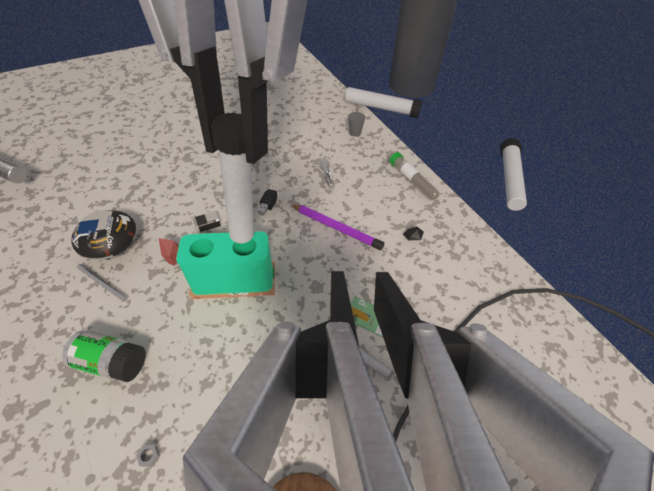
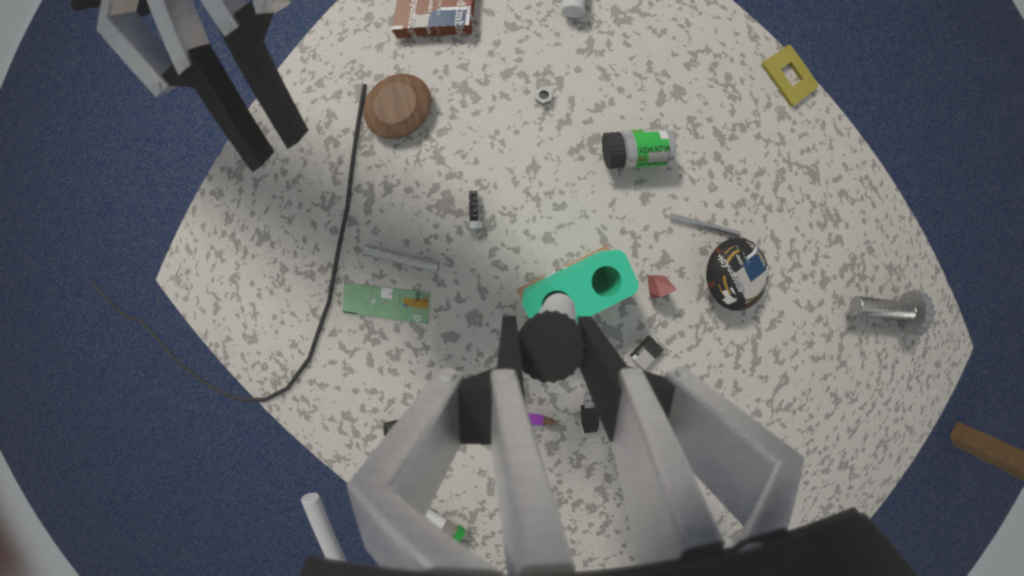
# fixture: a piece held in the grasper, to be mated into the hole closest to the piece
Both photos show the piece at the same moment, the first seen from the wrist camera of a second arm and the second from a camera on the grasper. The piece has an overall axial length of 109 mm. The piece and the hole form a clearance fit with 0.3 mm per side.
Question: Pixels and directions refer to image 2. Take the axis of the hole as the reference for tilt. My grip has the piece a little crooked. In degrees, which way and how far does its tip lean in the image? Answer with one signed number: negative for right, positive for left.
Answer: -7°

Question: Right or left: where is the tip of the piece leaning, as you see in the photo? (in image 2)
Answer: right

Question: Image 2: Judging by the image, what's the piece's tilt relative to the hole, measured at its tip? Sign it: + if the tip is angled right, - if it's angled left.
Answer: 7°
